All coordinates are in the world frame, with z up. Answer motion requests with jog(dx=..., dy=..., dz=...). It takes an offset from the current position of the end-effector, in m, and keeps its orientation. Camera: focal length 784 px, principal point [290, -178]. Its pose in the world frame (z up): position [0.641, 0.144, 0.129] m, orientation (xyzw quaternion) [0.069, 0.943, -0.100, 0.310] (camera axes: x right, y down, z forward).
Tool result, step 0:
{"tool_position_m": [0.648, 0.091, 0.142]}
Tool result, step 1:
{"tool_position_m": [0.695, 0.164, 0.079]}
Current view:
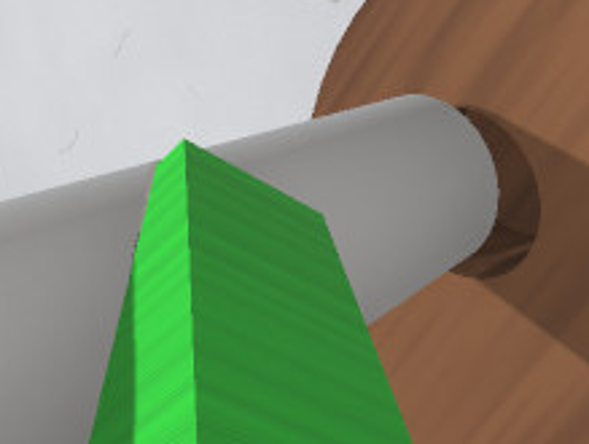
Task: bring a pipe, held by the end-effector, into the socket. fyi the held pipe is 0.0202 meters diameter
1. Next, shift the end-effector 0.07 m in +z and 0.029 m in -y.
jog(dx=0.000, dy=-0.029, dz=0.070)
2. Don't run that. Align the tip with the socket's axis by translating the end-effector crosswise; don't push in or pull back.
jog(dx=-0.002, dy=0.003, dz=0.000)
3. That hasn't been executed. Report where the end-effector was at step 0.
[0.648, 0.091, 0.142]
